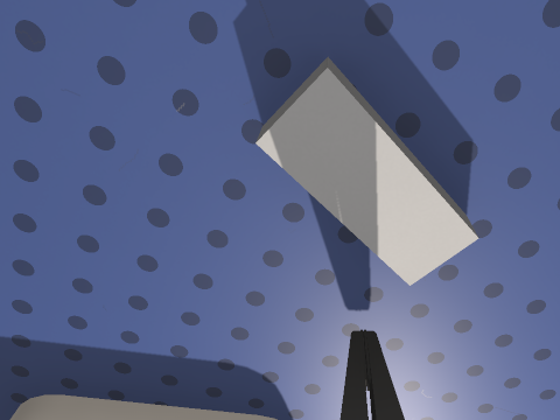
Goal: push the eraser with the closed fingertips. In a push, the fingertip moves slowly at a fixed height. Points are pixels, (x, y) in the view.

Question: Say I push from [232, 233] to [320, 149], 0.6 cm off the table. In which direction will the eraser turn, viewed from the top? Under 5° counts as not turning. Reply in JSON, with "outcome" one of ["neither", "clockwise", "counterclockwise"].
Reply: {"outcome": "clockwise"}
